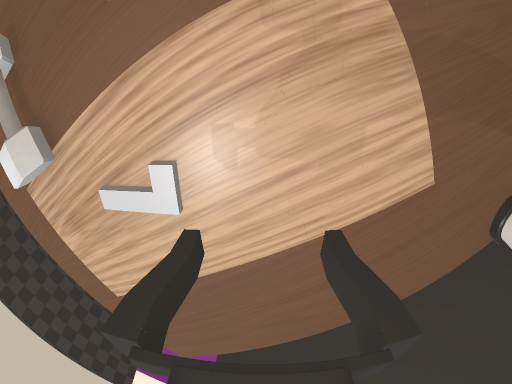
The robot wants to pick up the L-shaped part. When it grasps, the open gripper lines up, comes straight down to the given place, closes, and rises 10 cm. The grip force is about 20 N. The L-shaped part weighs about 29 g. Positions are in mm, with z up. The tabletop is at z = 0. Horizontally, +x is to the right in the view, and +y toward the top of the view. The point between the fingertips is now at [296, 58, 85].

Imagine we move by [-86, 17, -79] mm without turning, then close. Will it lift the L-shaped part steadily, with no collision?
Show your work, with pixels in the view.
Open fingertips: [133, 166] and [203, 164]
Their height above the table: 6 mm
Way in: clear.
The fingers overlap it by 5 mm from their tips.
Width at the pads: 24 mm
Once gripped, the pads press on it head-on.
Weight: about 29 g
Center of mass: [143, 194], 40 mm horizontally from the middle of where it's gripped
The pads can hold that.
Answer: Yes
